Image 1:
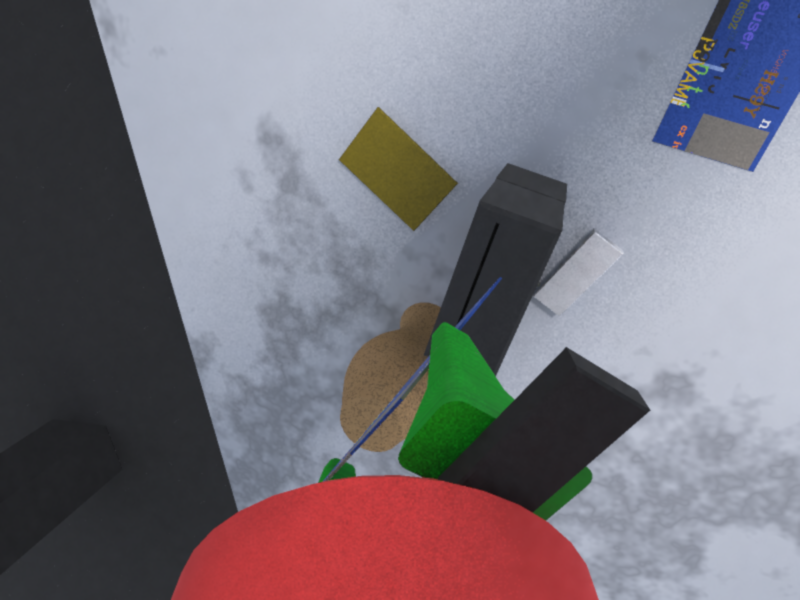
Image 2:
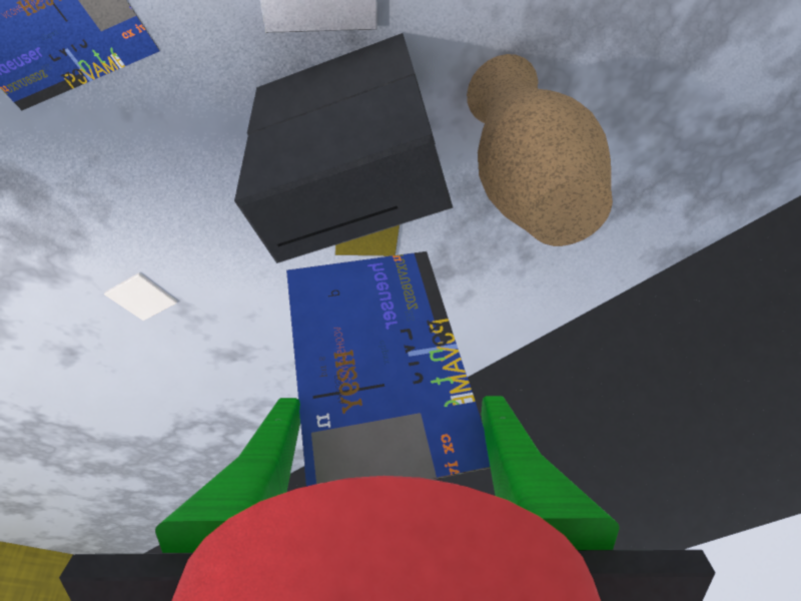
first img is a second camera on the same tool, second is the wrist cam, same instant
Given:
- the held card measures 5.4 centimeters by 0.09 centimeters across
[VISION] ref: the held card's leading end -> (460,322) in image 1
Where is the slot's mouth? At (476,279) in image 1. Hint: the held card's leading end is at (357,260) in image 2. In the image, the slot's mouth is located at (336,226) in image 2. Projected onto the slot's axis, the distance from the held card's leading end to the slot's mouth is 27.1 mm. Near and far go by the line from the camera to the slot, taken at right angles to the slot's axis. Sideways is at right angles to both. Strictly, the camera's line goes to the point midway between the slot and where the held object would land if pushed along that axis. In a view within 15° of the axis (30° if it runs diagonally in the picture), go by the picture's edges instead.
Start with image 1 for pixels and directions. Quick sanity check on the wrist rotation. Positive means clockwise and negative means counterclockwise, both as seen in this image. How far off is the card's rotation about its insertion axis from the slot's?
18°
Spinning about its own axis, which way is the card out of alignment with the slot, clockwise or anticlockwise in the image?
It's out clockwise.
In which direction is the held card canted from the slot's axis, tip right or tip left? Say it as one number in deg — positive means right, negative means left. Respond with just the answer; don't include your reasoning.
8
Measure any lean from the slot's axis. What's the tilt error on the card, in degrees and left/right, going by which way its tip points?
8° right
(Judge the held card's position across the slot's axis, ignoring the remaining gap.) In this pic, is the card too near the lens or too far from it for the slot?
Too far
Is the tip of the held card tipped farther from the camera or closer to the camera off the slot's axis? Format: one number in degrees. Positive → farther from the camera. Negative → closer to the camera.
-4
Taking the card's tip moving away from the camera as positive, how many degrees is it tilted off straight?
-4°
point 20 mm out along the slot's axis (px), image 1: (467,295)
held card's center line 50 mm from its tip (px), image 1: (408,385)
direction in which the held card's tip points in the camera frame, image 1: [0.44, -0.37, 0.81]
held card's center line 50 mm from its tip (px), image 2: (381,374)
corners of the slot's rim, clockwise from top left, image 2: (278,243), (395,206), (396,209), (279,246)
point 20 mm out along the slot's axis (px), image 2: (337,257)
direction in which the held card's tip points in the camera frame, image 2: [-0.20, -0.78, 0.59]
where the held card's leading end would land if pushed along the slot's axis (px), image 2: (354,217)
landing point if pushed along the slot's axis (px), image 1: (472,297)
